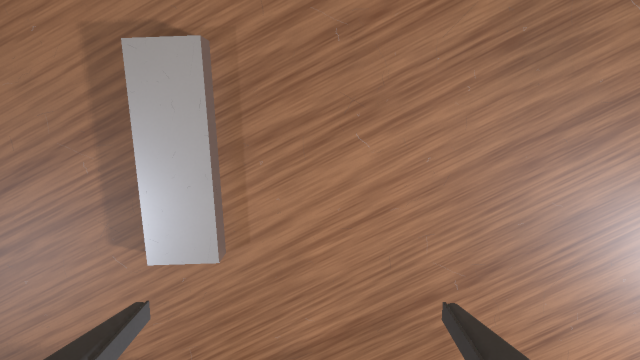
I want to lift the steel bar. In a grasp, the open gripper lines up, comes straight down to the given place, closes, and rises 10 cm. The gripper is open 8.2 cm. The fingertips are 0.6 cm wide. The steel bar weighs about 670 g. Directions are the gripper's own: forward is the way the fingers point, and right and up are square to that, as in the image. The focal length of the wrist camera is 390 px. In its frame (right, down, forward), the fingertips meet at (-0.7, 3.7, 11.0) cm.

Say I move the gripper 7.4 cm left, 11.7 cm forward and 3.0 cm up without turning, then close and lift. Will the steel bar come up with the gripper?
Yes
